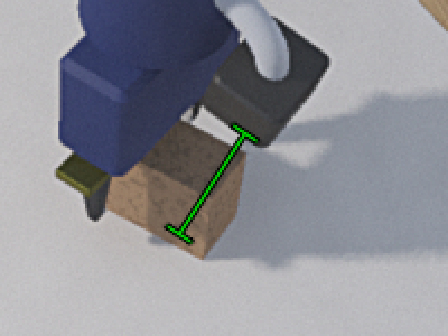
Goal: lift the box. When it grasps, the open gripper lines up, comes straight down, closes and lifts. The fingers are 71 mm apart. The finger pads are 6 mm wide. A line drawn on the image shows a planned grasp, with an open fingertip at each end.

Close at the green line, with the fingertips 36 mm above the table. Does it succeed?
Yes.
